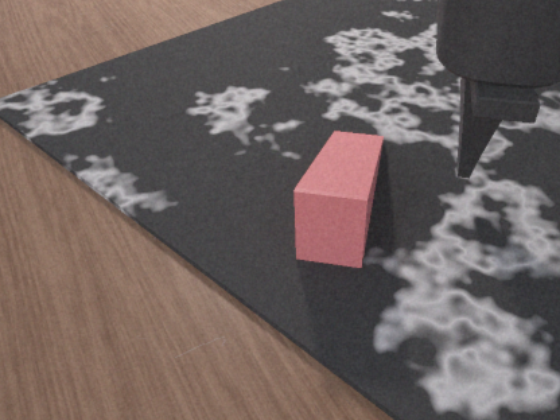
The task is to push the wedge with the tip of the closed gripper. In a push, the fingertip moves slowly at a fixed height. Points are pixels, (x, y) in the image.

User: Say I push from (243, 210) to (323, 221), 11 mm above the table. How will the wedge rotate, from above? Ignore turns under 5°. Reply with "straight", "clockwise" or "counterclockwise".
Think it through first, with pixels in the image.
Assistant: In the image, it goes mostly right.
The center of mass is at (342, 188).
The push's line passes below the center of mass.
Pushing right, below the center of mass, turns it counterclockwise.
Answer: counterclockwise
